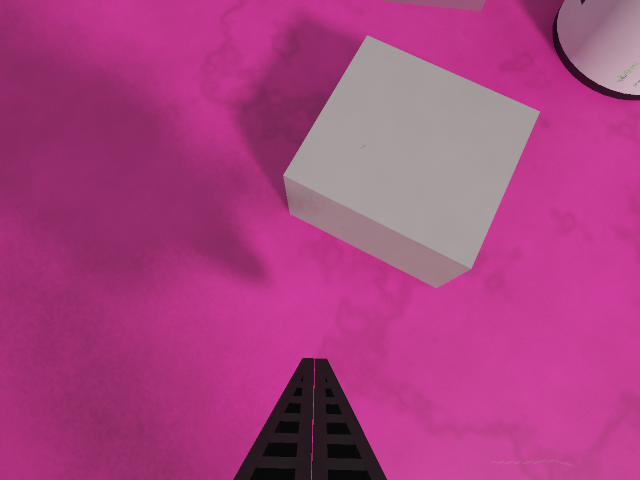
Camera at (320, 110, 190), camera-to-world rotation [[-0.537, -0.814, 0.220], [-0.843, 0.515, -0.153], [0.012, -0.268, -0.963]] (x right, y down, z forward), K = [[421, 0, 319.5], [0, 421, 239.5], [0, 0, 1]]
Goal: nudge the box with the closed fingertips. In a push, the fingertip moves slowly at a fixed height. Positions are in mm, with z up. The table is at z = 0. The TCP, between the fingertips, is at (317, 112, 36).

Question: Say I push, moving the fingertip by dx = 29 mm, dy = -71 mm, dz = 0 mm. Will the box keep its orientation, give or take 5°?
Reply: No

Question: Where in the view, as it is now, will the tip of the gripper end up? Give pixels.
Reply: (429, 200)

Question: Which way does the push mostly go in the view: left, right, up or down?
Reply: up

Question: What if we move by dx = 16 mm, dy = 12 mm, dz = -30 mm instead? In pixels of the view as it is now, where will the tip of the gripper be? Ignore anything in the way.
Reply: (270, 348)

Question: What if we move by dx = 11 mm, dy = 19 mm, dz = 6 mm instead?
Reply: (249, 371)

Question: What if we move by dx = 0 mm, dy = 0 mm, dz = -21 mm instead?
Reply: (314, 366)

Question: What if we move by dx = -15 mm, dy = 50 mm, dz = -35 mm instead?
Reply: (230, 468)

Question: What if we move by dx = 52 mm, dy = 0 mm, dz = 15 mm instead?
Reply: (234, 235)
